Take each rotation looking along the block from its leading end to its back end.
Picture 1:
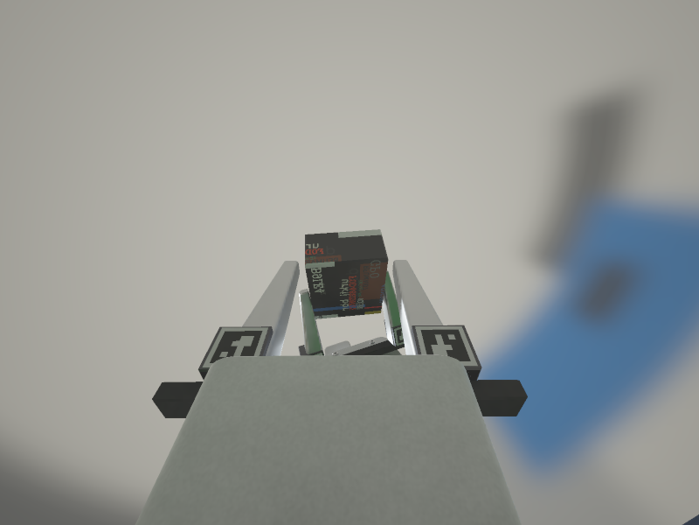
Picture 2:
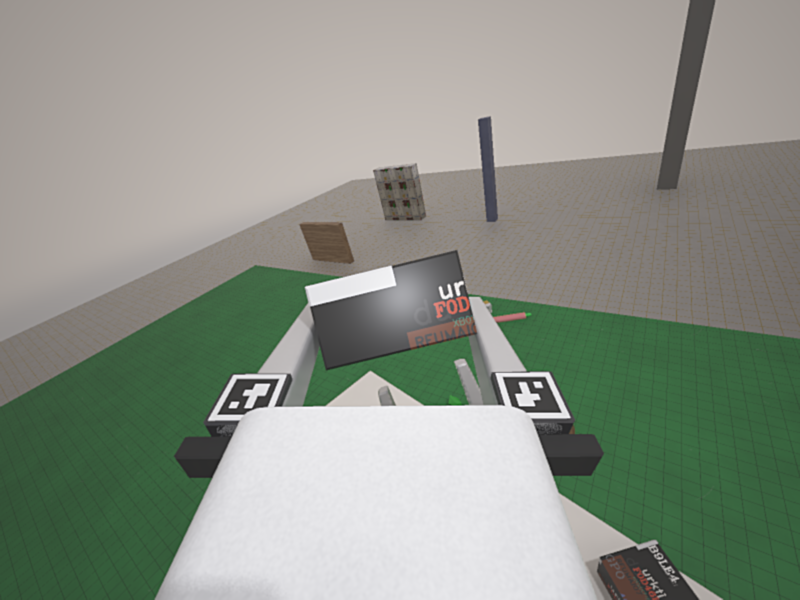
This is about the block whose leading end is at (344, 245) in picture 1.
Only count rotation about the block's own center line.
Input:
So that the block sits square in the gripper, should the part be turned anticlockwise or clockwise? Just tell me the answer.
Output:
Anticlockwise
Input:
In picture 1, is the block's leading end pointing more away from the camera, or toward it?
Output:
Toward
